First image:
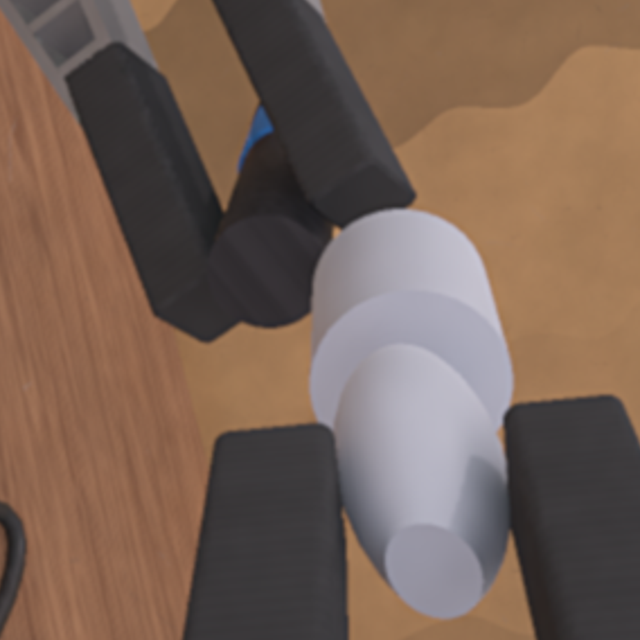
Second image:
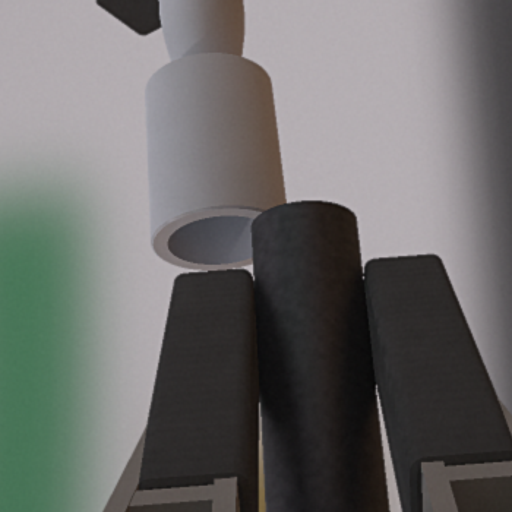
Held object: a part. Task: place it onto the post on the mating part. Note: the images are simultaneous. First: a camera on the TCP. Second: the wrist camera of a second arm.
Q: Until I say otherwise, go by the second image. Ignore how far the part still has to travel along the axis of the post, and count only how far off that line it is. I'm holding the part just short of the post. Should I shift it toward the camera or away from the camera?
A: I should shift it toward the camera.

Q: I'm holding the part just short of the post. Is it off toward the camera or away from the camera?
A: It's off away from the camera.

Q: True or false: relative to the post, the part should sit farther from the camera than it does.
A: False

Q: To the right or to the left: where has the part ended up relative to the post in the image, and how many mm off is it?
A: To the left, 10.5 mm

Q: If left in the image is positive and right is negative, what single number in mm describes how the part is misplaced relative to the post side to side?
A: +10.5 mm

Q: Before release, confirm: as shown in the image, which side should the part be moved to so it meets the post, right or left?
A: Right

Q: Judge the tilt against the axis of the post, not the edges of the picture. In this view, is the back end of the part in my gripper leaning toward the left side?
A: Yes
